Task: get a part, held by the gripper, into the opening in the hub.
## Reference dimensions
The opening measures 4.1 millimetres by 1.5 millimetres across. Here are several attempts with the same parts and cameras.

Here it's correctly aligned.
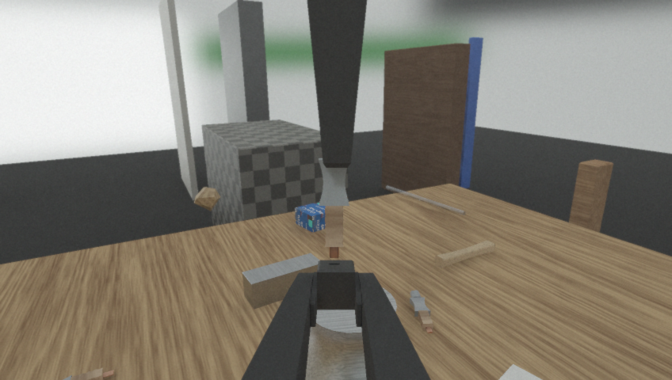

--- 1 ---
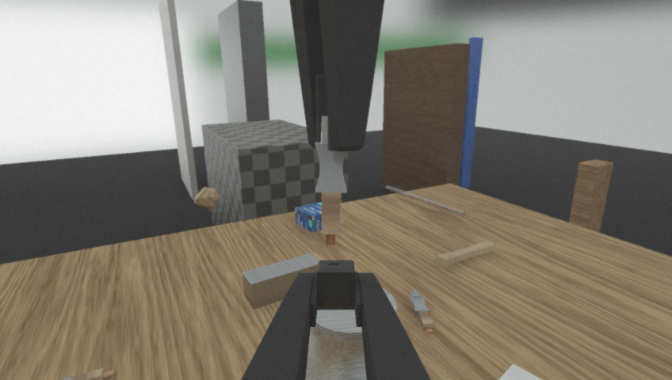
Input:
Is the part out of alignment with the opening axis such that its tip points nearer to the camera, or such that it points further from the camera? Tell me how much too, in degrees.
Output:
further, 5 deg

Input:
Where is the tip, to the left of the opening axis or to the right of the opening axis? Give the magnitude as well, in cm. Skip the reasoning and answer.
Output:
left, 0.14 cm

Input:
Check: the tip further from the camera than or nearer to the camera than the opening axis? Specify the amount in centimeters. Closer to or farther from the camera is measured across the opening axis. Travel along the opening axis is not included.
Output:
nearer, 0.29 cm

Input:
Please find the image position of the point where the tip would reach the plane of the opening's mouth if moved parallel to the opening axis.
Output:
(330, 266)

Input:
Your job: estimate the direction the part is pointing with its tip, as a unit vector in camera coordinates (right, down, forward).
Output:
[-0.01, 0.96, 0.27]
